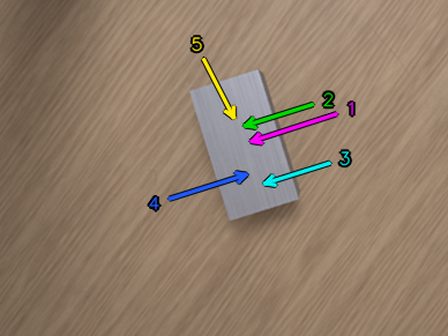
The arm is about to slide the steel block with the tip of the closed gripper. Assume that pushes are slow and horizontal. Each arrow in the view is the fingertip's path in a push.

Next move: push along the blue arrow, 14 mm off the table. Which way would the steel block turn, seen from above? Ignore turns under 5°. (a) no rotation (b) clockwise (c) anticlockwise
c
